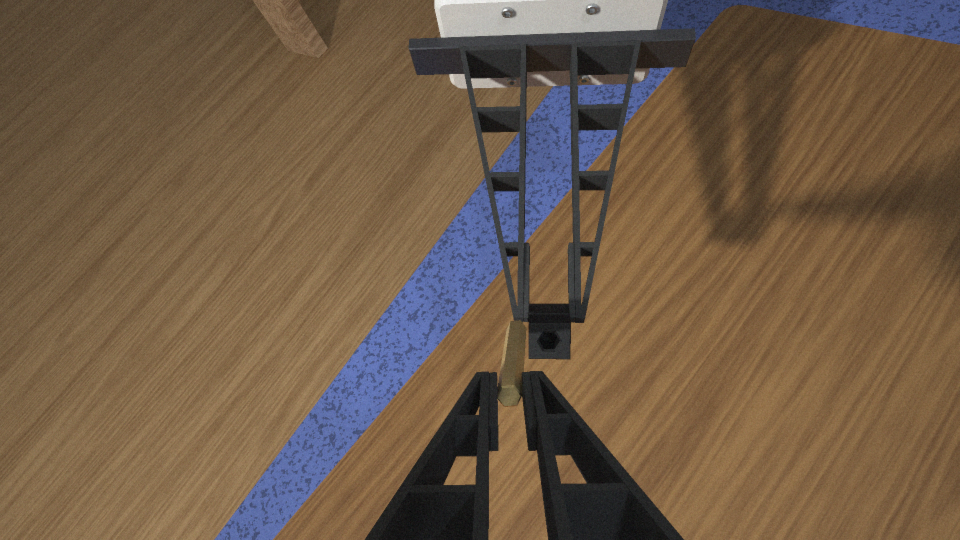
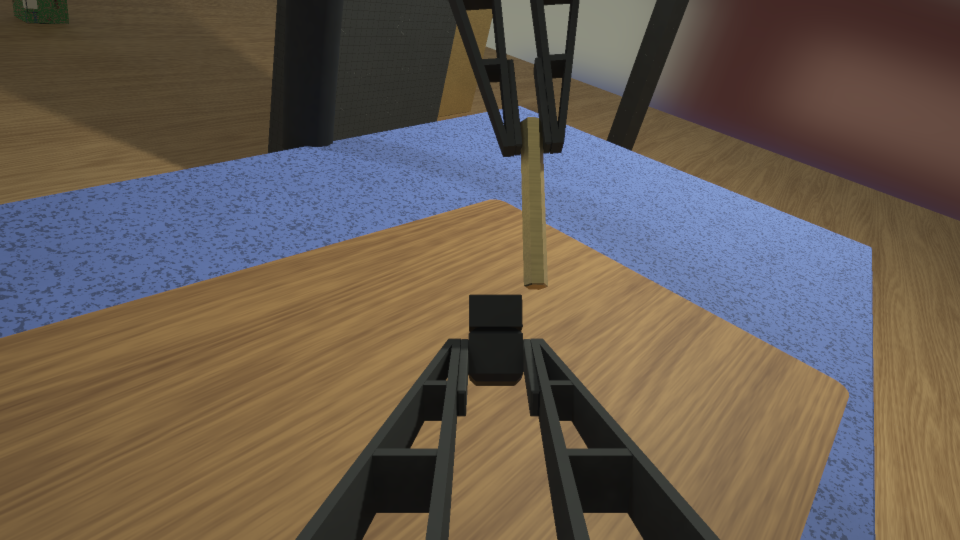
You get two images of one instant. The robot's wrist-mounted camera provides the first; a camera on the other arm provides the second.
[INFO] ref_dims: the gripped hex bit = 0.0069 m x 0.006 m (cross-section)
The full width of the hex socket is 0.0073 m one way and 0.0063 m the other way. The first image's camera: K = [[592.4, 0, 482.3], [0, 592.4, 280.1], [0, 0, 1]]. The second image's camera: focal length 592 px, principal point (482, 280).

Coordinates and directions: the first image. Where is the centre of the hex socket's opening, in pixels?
(549, 341)
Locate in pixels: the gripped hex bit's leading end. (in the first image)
(516, 328)
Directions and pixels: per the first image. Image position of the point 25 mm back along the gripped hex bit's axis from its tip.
(513, 356)
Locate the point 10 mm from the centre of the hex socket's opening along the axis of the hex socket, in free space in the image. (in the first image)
(549, 352)
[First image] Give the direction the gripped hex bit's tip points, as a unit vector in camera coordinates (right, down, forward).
[0.09, -0.26, 0.96]
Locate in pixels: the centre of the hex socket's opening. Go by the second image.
(495, 300)
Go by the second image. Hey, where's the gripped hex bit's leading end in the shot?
(535, 287)
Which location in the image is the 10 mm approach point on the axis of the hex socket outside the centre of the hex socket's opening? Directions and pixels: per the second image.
(494, 267)
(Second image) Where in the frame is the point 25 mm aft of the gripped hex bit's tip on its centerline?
(533, 205)
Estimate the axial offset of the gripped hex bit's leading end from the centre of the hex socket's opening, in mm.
2.3
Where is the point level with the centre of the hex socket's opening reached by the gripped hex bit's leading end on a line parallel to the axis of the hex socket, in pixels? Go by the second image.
(536, 295)
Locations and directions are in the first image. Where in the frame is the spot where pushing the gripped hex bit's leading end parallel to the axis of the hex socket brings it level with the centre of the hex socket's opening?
(516, 326)
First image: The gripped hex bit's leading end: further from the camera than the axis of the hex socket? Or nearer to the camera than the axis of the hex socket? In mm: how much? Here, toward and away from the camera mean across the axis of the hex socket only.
5.3 mm nearer
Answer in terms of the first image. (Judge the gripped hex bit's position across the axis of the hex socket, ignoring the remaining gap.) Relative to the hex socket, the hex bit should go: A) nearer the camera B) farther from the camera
B
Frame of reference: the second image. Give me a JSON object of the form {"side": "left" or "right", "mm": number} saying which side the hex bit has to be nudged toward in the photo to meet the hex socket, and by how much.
{"side": "left", "mm": 11.7}
